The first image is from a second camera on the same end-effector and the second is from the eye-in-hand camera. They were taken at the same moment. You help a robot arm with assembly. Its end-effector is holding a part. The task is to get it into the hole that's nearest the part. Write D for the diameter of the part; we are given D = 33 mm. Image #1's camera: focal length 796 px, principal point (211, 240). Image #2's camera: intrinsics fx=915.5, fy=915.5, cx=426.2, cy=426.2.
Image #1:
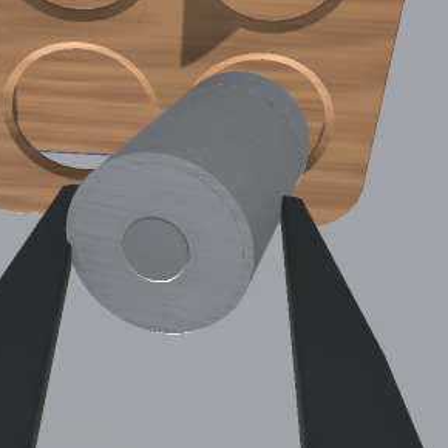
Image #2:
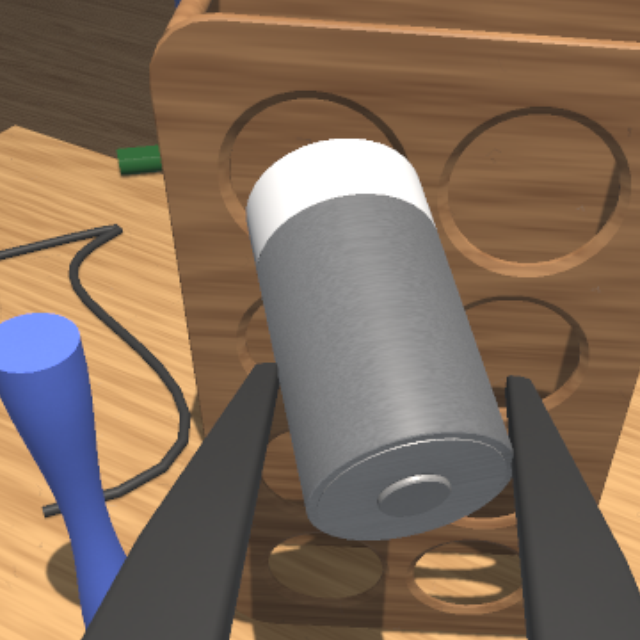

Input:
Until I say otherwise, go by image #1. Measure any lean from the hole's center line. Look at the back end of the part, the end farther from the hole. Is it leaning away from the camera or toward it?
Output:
Toward it

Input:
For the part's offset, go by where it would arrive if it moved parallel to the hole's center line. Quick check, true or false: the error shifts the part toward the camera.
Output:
True

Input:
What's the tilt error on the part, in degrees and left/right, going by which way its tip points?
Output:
14° right

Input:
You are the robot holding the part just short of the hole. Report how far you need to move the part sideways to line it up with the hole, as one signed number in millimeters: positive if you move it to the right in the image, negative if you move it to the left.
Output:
+4.3 mm
